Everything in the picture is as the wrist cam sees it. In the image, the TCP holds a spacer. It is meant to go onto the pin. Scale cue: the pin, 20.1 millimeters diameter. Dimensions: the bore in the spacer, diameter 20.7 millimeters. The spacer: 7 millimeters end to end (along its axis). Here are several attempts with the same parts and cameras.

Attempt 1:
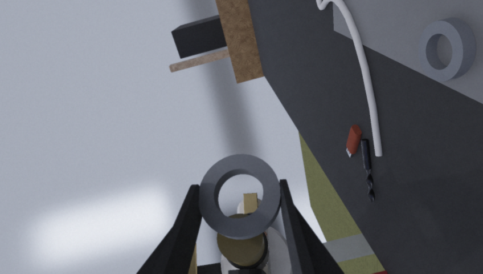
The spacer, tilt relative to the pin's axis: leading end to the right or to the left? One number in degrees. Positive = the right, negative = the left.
+6
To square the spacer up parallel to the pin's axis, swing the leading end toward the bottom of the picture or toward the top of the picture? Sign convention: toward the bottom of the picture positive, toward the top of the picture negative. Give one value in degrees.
0
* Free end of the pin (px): (239, 237)
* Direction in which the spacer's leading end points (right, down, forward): [0.20, 0.46, 0.86]

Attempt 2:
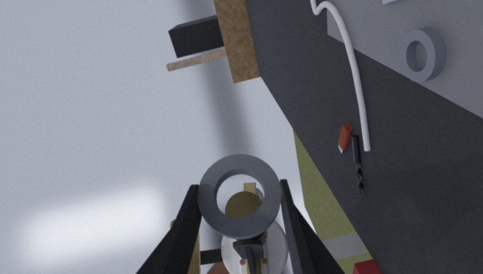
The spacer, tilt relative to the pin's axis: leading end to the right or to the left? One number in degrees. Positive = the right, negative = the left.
0
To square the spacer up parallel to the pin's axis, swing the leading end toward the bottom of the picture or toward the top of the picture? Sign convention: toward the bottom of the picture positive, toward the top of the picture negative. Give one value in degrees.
0
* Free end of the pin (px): (244, 210)
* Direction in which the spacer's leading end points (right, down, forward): [0.08, 0.48, 0.88]

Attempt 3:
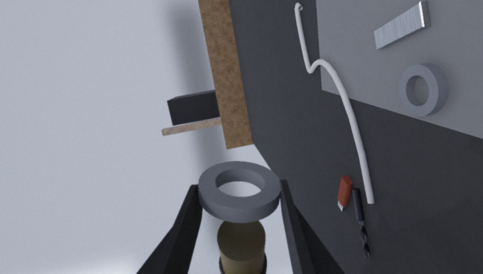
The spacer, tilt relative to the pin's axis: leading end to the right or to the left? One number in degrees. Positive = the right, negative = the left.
-5
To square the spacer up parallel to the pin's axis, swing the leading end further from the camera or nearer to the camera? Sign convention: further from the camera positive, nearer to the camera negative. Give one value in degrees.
+21
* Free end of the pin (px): (241, 236)
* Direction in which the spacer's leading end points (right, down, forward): [-0.05, 0.91, 0.41]

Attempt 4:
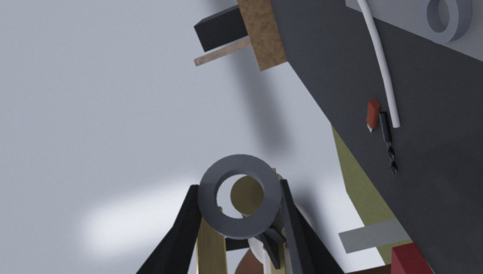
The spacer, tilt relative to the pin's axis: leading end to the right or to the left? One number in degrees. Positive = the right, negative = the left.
-9
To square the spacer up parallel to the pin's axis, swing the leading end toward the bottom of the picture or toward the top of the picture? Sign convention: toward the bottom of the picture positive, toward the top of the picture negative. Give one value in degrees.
-2
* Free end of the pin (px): (249, 194)
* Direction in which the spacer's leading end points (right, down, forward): [0.08, 0.48, 0.88]

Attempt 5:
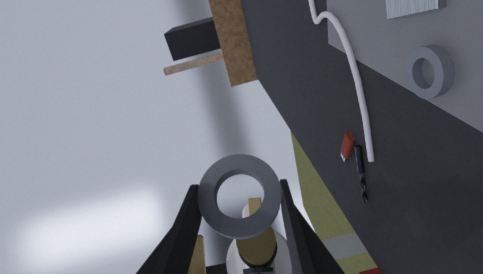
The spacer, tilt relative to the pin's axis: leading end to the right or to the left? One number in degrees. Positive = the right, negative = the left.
+1
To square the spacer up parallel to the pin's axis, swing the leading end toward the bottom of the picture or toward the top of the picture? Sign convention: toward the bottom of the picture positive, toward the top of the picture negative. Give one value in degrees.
0
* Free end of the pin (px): (255, 239)
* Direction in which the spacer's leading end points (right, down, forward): [0.09, 0.47, 0.88]

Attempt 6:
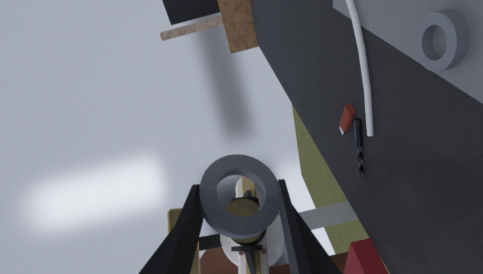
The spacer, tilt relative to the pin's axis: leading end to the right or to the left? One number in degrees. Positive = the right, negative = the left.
-18
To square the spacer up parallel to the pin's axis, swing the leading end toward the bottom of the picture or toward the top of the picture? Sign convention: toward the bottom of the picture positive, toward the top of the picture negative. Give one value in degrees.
-11
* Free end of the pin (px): (243, 220)
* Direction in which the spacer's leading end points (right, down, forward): [-0.23, 0.53, 0.82]

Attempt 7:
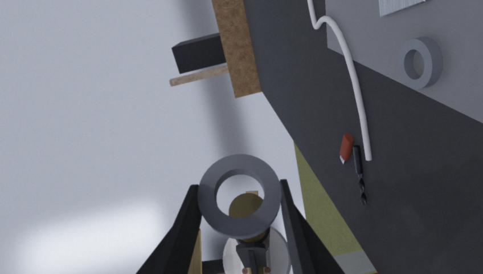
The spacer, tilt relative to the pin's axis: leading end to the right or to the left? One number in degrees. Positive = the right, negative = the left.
0
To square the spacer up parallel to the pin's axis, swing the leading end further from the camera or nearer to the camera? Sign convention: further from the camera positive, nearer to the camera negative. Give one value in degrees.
-2
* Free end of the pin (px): (247, 211)
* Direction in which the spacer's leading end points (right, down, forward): [0.07, 0.50, 0.87]
